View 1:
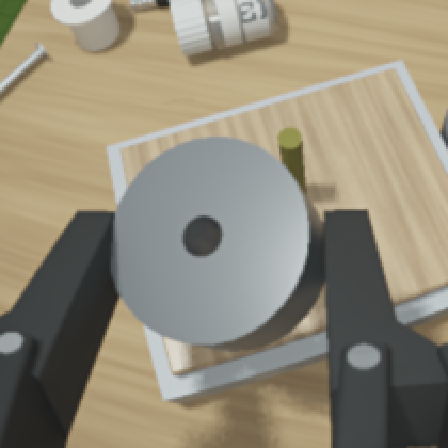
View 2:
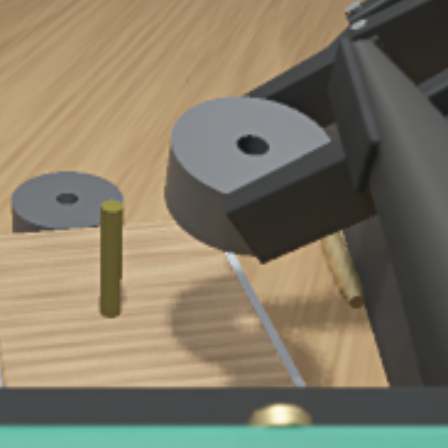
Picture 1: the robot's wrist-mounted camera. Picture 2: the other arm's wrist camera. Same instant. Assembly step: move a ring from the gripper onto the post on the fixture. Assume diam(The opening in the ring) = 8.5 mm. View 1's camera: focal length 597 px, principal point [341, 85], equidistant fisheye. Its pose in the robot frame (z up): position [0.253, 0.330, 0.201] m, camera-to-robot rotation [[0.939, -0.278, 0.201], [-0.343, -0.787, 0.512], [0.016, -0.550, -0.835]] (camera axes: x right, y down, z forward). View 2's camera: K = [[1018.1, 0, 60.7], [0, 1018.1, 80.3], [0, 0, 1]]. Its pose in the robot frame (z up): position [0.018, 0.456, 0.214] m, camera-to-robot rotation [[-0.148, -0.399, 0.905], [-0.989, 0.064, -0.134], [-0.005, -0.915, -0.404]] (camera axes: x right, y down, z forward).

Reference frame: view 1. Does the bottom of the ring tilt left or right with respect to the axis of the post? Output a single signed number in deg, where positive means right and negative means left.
12

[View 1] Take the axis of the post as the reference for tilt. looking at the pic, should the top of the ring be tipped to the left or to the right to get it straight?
right

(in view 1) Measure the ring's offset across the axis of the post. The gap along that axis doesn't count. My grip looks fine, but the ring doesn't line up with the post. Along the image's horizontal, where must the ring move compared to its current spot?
To the right of it.

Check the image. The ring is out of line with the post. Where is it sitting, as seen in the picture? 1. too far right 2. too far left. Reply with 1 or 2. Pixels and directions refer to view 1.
2

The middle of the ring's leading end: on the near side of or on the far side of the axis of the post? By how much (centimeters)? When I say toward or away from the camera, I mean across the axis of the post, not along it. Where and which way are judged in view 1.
3.26 cm to the near side

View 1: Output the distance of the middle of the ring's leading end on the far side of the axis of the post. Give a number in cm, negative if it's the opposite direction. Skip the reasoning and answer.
-3.26

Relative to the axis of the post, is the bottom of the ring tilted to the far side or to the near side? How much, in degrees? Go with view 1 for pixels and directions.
2 degrees to the far side

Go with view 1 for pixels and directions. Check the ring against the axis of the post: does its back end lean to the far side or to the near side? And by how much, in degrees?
2 degrees to the near side
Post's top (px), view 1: [289, 137]
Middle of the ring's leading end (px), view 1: [235, 257]
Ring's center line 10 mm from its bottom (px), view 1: [219, 247]
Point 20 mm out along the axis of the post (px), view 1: [284, 97]
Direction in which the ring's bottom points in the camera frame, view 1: [0.18, 0.47, 0.86]
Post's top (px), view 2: [112, 205]
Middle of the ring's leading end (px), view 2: [242, 200]
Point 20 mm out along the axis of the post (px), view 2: [113, 144]
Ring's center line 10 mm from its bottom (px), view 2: [247, 172]
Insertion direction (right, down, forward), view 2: [0.00, 0.91, 0.40]
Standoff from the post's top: 1.16 cm
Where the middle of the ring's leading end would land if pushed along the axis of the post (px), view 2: [239, 237]
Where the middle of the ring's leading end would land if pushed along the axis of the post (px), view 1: [242, 271]

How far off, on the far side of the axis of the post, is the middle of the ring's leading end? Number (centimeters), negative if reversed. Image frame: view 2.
-1.26

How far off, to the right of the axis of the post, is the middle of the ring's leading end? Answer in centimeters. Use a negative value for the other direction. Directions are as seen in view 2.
3.59
